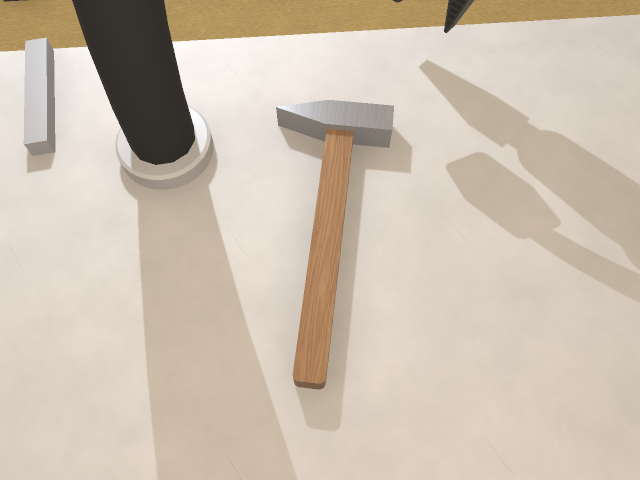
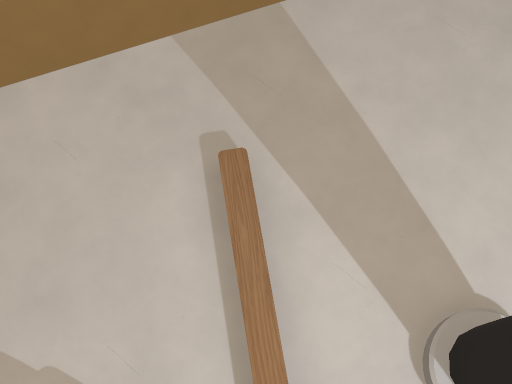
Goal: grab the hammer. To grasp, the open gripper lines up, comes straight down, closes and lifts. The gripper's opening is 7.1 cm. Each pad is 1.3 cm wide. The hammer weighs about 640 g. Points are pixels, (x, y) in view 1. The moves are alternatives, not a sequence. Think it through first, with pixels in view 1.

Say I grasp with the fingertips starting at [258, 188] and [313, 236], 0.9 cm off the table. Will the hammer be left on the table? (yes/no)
Way in: a finger hits the hammer at [319, 226].
Answer: yes

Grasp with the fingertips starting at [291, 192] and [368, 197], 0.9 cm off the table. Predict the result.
Way in: clear.
The fingers overlap it by 1.2 cm from their tips.
Width at the pads: 2.6 cm
Once gripped, the pads press on it head-on.
Weight: about 640 g
Center of mass: [343, 136], 6.3 cm horizontally from the middle of where it's gripped
That's more twist than the pads can resist.
Answer: It swings in the fingers, since they grip too far from its center of mass.
